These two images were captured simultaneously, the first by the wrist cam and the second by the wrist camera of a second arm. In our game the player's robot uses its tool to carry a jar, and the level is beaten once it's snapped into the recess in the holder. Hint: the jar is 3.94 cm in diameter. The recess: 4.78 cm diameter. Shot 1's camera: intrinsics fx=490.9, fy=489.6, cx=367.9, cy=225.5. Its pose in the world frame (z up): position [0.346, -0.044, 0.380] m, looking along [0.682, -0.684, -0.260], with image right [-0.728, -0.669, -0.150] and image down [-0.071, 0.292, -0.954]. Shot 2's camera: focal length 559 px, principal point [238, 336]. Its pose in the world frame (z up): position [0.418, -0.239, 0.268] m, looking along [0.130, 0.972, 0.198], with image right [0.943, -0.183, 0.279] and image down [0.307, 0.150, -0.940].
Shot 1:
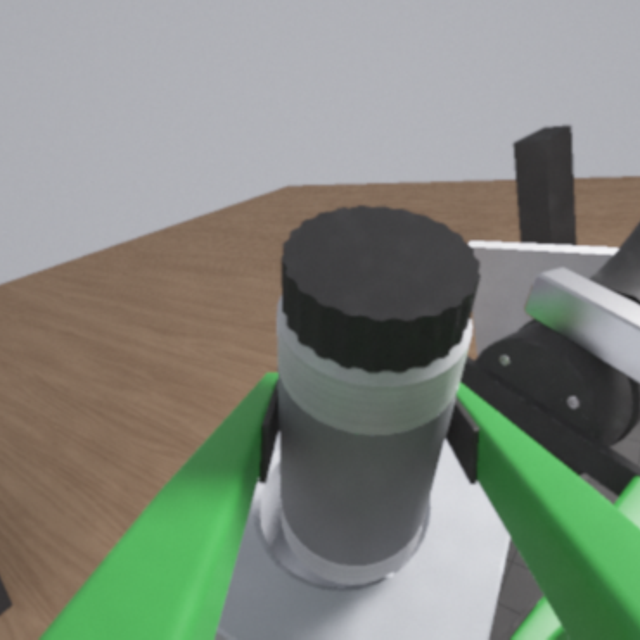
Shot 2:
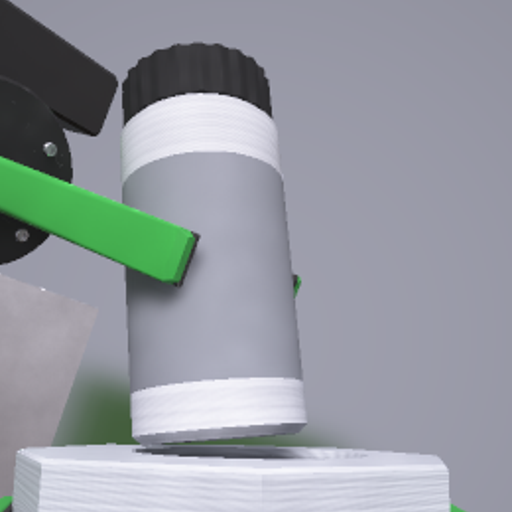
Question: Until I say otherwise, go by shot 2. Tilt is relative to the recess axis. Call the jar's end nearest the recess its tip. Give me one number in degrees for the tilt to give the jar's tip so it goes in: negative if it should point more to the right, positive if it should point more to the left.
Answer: +6°
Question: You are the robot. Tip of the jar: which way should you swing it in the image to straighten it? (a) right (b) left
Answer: b
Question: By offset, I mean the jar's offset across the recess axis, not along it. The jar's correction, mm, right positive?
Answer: 6 mm
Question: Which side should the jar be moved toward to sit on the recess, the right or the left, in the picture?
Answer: right
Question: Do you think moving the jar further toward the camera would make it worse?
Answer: No
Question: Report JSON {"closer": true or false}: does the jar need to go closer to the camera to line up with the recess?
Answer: {"closer": true}
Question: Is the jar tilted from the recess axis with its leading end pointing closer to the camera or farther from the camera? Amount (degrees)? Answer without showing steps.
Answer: Closer, 2°
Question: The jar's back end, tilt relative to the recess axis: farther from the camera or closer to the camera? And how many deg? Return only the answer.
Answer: Farther, 2°
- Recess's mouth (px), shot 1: [342, 494]
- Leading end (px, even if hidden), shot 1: [352, 507]
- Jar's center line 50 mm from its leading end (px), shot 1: [366, 386]
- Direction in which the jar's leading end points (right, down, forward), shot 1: [-0.08, 0.85, 0.52]
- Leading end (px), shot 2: [220, 439]
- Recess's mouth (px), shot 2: [248, 452]
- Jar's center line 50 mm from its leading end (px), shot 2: [206, 230]
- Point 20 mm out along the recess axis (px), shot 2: [250, 362]
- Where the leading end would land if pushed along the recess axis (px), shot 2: [220, 451]
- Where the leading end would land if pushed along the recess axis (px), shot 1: [351, 513]
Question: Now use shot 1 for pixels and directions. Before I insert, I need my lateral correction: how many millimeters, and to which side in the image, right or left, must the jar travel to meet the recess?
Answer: 3 mm, left
